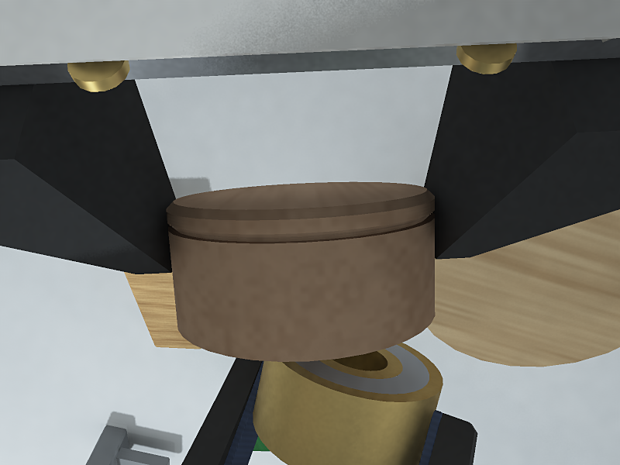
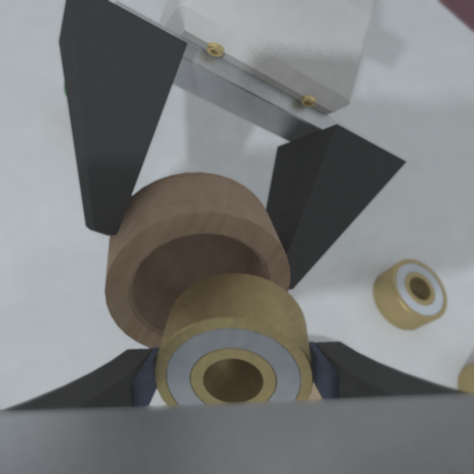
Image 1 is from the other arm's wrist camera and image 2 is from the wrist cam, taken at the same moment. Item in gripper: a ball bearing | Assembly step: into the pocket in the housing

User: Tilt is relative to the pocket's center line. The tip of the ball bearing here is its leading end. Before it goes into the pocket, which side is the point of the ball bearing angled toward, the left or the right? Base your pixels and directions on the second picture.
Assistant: It's angled toward the right.
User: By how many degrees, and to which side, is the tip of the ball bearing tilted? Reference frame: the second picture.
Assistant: 11.8° to the right
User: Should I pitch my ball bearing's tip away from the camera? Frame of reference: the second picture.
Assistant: No.
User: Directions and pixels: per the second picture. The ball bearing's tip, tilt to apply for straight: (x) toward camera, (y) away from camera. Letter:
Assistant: x
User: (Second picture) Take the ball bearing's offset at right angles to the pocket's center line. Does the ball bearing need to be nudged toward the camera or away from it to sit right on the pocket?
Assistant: Toward it
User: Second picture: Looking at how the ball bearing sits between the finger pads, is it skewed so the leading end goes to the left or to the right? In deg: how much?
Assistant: right, 4.3°
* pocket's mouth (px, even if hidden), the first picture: x=306, y=307
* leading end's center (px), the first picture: x=355, y=354
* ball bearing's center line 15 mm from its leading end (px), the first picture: x=339, y=417
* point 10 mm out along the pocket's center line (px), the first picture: x=308, y=352
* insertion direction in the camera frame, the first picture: [-0.05, -0.98, -0.17]
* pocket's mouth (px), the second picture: x=201, y=291
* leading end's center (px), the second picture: x=236, y=332
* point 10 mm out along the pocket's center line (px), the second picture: x=205, y=316
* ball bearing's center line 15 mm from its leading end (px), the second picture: x=233, y=372
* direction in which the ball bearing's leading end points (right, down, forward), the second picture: [0.04, -0.47, 0.88]
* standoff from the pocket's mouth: 11.5 mm
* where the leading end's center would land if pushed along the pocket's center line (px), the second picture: x=229, y=303
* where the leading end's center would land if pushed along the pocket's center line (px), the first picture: x=353, y=303
